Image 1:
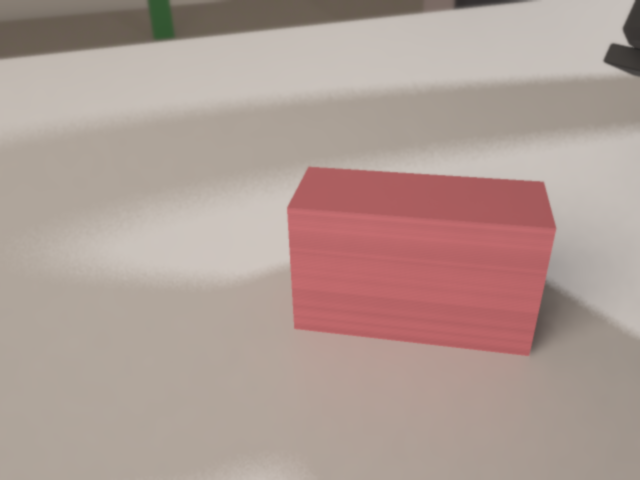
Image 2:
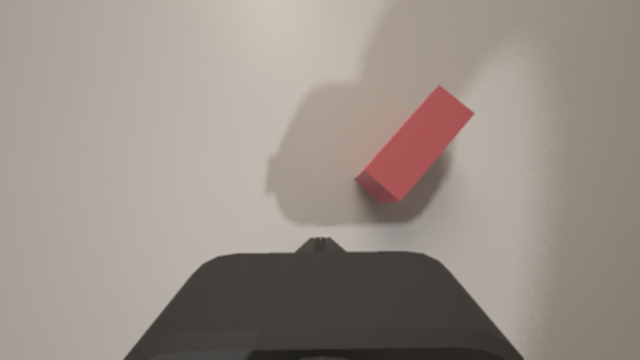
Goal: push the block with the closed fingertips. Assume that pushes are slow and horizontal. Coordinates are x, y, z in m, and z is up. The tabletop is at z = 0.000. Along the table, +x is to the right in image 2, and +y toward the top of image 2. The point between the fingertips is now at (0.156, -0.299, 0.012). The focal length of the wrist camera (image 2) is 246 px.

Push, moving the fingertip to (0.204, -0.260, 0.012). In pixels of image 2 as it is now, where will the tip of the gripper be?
(391, 182)

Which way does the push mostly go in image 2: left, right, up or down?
right

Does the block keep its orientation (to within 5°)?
No

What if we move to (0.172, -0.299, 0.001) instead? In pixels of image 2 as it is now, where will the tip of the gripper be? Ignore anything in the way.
(342, 239)

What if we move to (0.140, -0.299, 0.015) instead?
(295, 241)
